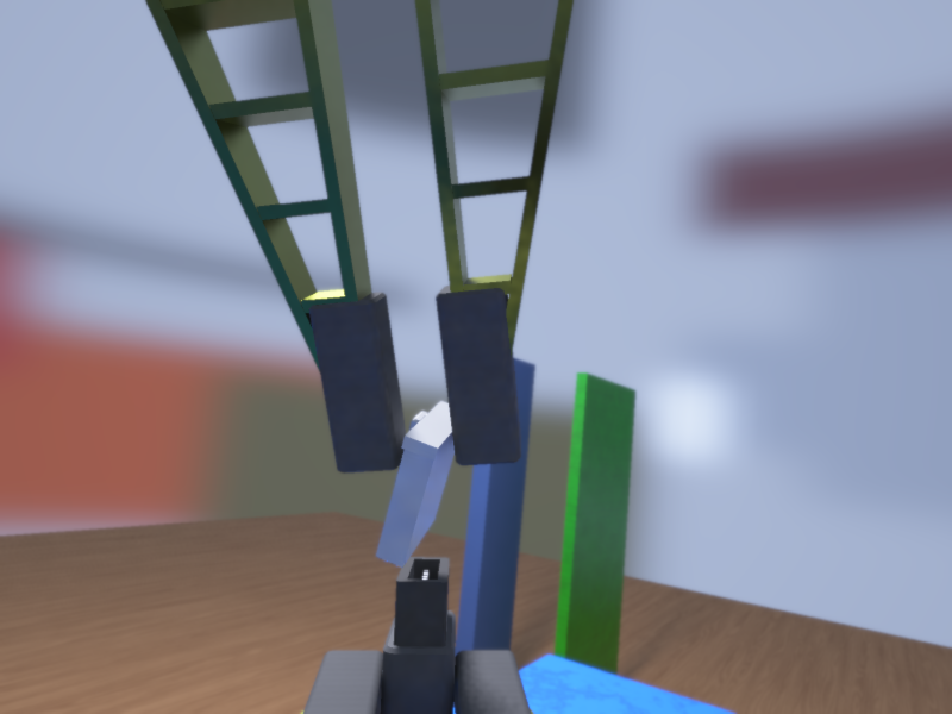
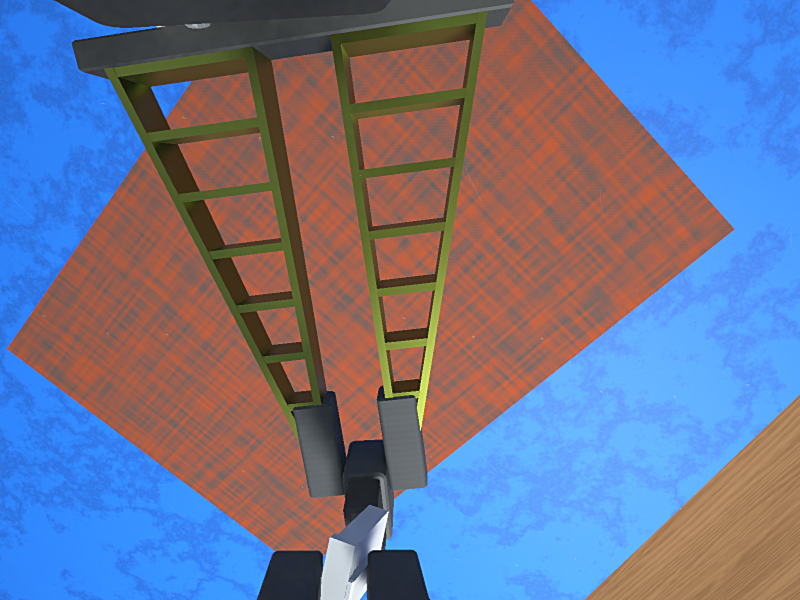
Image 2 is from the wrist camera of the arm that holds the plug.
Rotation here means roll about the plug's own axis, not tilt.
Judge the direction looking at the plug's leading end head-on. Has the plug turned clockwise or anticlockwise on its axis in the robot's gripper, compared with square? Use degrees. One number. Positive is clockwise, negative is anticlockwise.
-10
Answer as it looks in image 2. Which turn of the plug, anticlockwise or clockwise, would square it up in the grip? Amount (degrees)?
anticlockwise, 10°
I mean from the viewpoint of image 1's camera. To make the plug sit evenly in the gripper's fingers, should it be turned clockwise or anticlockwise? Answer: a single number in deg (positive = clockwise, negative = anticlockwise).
-10
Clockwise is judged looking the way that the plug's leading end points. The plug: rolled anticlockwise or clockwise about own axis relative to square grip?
clockwise
